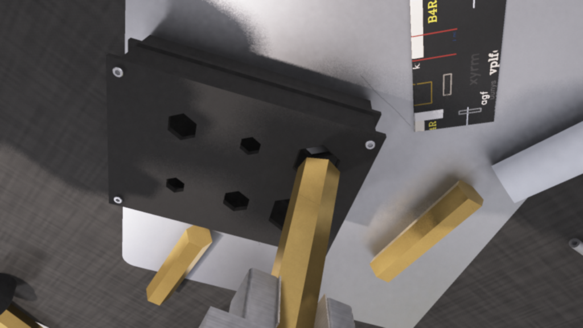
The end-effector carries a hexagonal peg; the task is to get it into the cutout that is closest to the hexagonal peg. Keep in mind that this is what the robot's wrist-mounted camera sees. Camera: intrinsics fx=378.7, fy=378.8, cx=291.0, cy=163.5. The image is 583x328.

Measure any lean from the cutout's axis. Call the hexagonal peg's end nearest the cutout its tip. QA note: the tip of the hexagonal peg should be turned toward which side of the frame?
Left
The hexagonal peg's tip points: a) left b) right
b
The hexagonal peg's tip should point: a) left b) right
a
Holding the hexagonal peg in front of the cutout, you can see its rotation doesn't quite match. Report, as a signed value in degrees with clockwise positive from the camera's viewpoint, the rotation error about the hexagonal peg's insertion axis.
+10 degrees
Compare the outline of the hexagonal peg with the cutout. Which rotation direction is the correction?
Counterclockwise
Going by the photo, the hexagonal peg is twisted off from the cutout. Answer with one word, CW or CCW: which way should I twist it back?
CCW
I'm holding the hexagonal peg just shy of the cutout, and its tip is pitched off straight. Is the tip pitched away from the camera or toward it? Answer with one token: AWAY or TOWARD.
TOWARD
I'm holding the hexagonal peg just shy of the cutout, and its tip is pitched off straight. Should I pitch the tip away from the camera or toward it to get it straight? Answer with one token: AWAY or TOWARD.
AWAY
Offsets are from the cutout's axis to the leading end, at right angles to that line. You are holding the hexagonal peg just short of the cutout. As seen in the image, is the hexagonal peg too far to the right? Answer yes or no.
Yes
